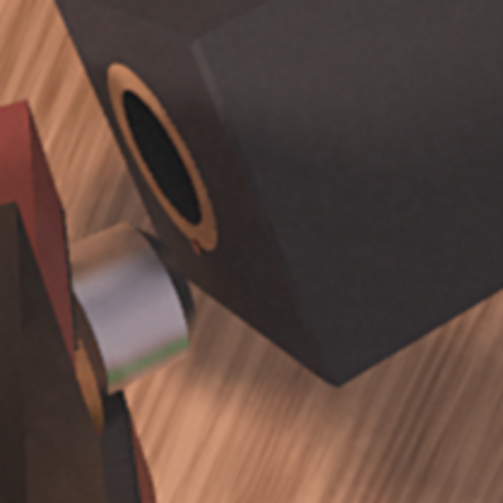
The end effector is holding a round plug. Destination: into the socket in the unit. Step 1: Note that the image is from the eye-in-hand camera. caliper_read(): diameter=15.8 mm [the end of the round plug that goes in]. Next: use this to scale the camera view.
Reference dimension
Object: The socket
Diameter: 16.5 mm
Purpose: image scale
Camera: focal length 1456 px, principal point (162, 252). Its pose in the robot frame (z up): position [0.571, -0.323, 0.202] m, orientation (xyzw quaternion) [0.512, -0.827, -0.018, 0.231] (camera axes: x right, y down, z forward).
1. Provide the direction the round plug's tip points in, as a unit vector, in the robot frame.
[-0.11, -0.99, -0.05]

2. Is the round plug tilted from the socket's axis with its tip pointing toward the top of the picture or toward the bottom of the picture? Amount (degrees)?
down, 5°

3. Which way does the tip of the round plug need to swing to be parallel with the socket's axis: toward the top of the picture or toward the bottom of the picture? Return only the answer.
up

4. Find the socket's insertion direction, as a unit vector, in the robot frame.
[0.00, -1.00, 0.00]

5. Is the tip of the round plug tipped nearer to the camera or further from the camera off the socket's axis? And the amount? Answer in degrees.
further, 5°

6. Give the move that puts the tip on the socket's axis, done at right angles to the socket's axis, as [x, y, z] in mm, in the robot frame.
[11.3, 0.0, -4.3]
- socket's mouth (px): (161, 158)
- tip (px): (170, 282)
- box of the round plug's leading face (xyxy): [145, 234, 196, 330]
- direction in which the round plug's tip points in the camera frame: [0.87, -0.39, 0.30]
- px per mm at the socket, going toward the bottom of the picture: 9.4
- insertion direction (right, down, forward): [0.85, -0.48, 0.21]
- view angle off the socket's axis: 76°
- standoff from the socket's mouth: 0.56 cm
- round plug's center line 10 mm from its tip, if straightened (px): (89, 328)
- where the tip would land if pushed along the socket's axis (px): (215, 257)
